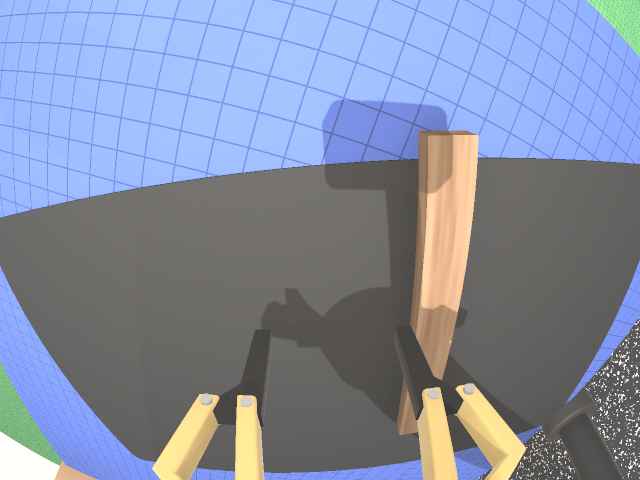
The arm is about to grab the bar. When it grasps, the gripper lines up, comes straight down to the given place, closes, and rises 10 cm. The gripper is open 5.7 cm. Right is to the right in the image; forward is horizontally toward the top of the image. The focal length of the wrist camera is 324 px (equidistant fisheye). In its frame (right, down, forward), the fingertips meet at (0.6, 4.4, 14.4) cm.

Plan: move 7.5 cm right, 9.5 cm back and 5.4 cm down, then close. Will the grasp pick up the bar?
Yes.

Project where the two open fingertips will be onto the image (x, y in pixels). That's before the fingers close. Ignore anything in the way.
(386, 372) and (452, 365)
